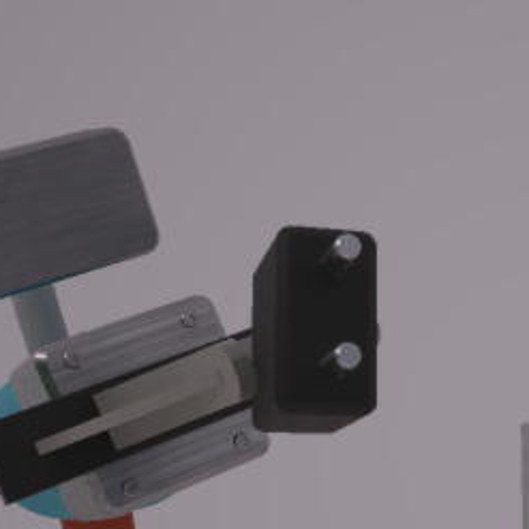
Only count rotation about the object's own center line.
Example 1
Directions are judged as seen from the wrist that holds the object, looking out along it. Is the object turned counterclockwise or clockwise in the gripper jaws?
counterclockwise
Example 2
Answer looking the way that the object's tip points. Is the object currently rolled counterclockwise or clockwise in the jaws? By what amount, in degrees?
counterclockwise, 25°
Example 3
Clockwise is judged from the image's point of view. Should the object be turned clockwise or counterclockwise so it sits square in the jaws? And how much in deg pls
counterclockwise, 25°
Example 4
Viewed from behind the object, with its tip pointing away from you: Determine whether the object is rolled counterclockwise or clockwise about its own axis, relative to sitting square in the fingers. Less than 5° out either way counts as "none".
counterclockwise
